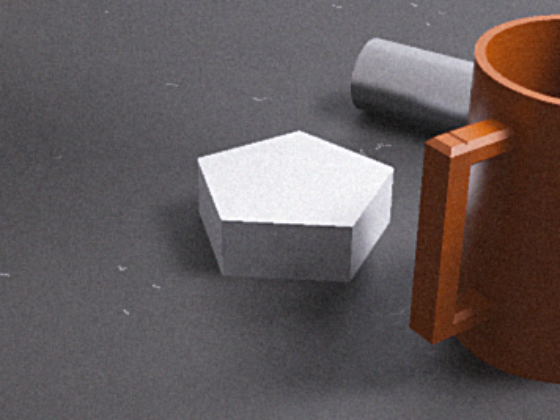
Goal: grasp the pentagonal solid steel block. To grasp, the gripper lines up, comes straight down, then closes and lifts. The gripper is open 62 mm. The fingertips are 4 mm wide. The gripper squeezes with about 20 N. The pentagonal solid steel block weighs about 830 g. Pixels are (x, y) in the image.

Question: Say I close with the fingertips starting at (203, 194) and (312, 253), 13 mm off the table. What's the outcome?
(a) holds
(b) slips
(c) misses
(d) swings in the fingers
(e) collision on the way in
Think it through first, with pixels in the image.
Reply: Way in: a finger hits the pentagonal solid steel block at (201, 168).
Answer: e
